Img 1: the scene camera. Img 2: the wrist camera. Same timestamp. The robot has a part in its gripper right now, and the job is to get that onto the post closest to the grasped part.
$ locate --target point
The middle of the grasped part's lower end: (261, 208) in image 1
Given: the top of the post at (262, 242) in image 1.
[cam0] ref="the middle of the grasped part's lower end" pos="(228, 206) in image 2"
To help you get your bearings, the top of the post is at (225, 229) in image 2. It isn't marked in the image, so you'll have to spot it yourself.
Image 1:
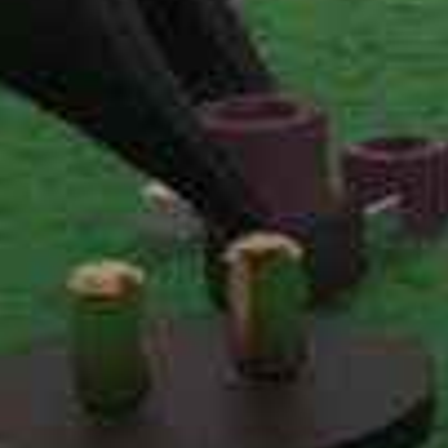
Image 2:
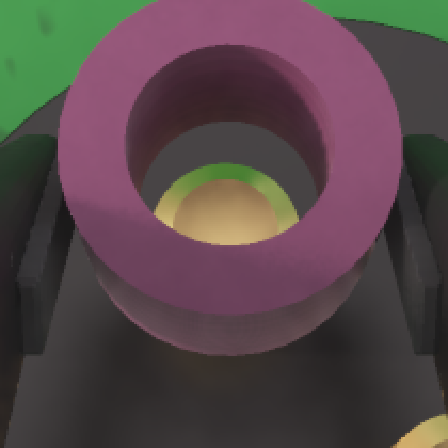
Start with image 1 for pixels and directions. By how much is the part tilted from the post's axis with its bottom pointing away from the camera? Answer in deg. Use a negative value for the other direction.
0
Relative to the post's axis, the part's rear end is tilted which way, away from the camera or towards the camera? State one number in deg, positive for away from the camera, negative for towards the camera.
0
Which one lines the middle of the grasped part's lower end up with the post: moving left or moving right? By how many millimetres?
0 mm
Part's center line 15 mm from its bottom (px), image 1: (256, 122)
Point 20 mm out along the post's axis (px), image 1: (255, 128)
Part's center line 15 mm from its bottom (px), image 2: (229, 150)
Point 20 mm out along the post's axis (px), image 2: (224, 159)
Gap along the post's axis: 6 mm
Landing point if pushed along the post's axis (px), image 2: (228, 225)
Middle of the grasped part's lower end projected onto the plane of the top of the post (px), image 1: (263, 242)
